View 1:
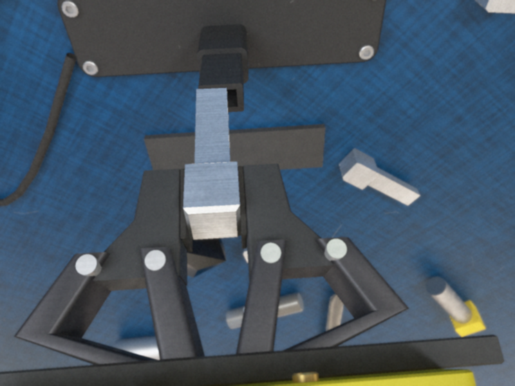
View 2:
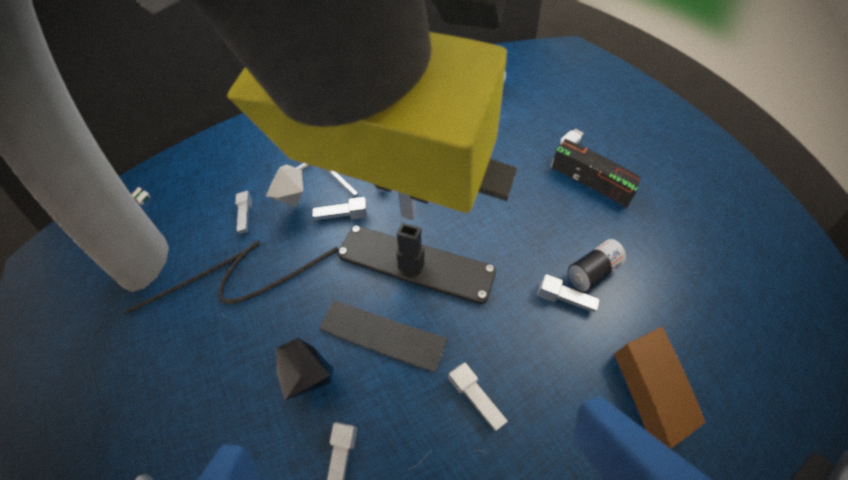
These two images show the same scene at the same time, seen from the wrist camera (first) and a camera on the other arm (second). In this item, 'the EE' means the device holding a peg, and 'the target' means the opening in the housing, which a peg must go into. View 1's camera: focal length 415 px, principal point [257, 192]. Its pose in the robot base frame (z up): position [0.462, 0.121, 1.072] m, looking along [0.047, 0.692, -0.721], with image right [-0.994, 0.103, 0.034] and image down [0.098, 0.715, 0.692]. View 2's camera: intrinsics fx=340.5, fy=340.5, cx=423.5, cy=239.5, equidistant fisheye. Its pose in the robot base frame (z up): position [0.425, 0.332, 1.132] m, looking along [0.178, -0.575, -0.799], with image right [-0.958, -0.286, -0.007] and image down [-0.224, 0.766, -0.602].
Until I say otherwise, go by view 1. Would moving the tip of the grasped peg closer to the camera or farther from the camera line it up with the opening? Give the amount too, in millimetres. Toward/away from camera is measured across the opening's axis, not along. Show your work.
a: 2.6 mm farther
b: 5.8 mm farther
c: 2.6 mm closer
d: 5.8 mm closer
View 1: leading end at [212, 95], opening at [221, 98]
View 2: leading end at [408, 215], opening at [408, 230]
Let g be the gap along the axis, d the offset away from view 1's camera, and s the offset to the right in view 1
s ≈ -3.2 mm
In view 1 it looks -0.9 mm out along the axis: 0.52 g + 0.86 d + 0.02 s = -0.9
In view 2 it looks 10.2 mm out along the axis: 0.63 g - 0.64 d - 0.44 s = 10.2
Solving: g = 8.0 mm, d = -5.8 mm
So: b
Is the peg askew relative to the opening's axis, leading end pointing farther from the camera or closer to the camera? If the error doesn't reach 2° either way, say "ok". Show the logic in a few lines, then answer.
Leading end at [212, 95]
30 mm back along its center line: [213, 165]
If it were straight, that would be at [207, 154]
The difference has a component of 11.1 px farther from the camera
At about 2.88 px/mm, that's 11.1 / 2.88 = 3.9 mm
Its tail end leans asin(3.9 / 30) = 7° that way, so its leading end points closer to the camera
So: closer
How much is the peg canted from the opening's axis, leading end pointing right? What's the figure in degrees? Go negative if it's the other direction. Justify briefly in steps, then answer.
Leading end at [212, 95]
30 mm back along its center line: [213, 165]
If it were straight, that would be at [207, 154]
The difference has a component of 6.5 px right
At about 3.75 px/mm, that's 6.5 / 3.75 = 1.7 mm
Its tail end leans asin(1.7 / 30) = 3° that way, so its leading end points left
So: -3
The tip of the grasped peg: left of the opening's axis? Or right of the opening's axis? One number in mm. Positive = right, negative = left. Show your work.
Leading end at [212, 95], opening at [221, 98]
Gap along the axis ≈ 8.0 mm
Pushed straight in, it lands at [213, 82]
Its miss has a component of 9.4 px left
Scale that way ≈ 2.99 px/mm
Offset = 9.4 / 2.99 = 3.1 mm
So: -3.1
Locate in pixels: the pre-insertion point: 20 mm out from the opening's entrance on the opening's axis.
[219, 133]
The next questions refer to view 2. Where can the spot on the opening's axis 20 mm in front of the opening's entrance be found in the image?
[407, 211]
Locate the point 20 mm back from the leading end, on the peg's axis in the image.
[407, 198]
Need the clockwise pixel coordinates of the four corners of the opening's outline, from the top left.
[403, 225], [417, 228], [414, 236], [399, 232]
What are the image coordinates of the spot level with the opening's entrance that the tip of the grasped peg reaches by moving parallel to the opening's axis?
[409, 223]
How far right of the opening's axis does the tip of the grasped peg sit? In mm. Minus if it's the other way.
0.7
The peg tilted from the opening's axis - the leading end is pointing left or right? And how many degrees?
right, 1°
